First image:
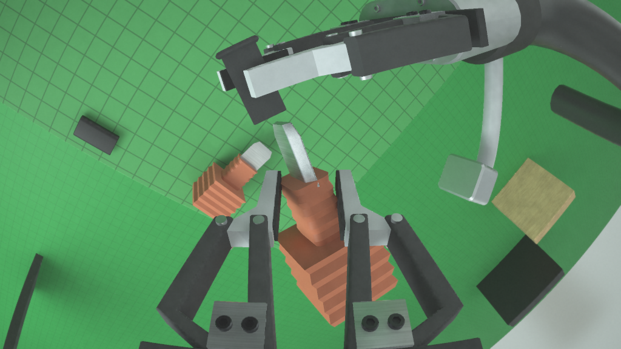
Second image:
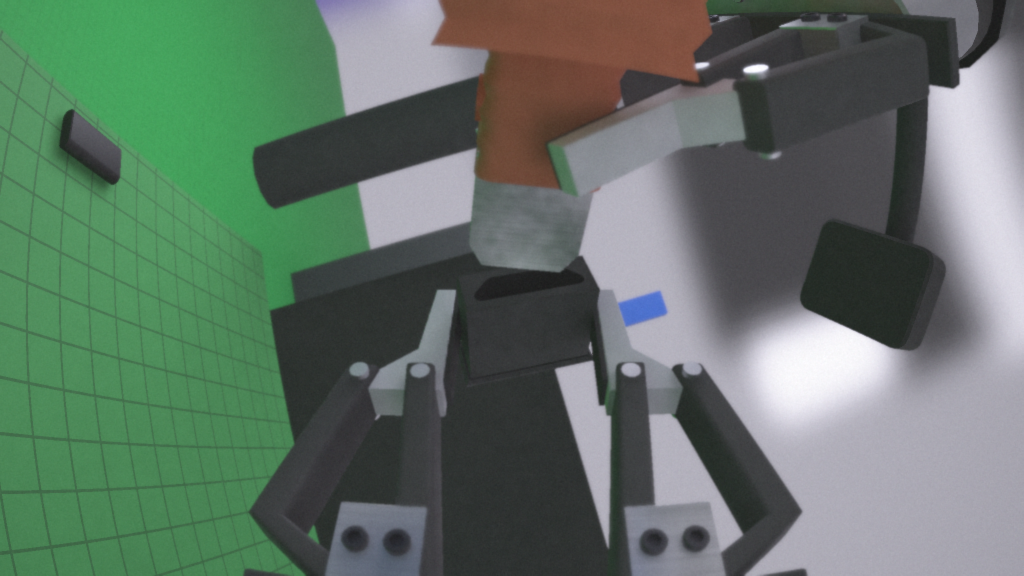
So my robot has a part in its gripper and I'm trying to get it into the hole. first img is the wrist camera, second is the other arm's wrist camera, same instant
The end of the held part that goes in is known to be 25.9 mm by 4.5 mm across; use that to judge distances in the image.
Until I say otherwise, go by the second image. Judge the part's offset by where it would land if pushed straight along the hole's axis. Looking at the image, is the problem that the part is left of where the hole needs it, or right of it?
It's left of it.
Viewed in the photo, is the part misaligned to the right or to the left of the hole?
Left
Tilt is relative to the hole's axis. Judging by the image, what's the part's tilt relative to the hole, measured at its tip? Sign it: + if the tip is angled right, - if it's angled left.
-6°
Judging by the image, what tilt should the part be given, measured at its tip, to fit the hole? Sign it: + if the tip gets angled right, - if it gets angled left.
6°
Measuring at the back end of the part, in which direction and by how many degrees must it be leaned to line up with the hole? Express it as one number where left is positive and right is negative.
+6°
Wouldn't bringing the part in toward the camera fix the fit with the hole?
No
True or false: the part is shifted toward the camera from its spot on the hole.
True
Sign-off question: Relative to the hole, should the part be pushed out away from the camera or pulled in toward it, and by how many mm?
Out away from the camera, 3.4 mm
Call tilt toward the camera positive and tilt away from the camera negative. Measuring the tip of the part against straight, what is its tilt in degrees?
+6°
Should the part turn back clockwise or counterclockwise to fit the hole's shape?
counterclockwise
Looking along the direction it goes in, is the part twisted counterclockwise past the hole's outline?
No.
